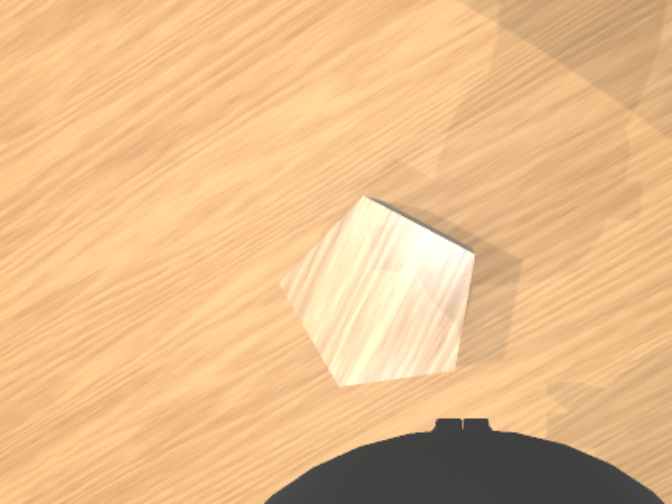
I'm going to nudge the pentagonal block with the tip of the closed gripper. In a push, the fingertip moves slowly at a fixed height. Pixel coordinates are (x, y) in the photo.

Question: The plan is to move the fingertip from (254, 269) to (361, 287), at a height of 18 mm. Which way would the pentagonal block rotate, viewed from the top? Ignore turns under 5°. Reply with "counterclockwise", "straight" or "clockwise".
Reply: straight
